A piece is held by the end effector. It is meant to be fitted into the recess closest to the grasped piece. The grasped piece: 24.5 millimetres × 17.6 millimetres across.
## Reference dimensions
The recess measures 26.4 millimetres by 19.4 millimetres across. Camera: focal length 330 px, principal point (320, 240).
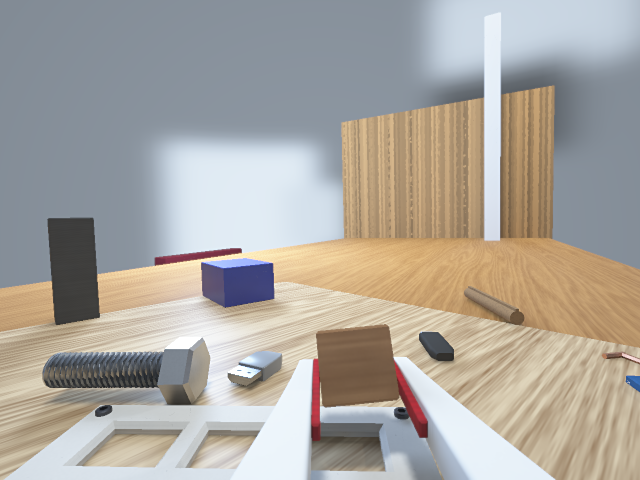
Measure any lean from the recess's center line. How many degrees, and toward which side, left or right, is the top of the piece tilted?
6 degrees, left

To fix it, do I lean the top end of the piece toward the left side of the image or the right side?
Right side

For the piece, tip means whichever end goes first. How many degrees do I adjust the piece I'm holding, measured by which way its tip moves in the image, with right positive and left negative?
-6°

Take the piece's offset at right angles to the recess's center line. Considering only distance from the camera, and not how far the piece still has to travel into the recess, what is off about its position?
It is too far from the camera

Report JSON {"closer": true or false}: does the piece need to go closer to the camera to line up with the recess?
{"closer": true}

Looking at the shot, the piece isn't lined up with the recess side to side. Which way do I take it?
Left

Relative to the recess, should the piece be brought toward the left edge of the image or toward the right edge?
It should be brought toward the left edge.

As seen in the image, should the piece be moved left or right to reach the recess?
Left

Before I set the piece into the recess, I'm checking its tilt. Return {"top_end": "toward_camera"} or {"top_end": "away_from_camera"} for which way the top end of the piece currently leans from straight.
{"top_end": "away_from_camera"}

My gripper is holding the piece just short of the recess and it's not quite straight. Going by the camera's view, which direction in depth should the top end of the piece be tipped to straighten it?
Toward the camera
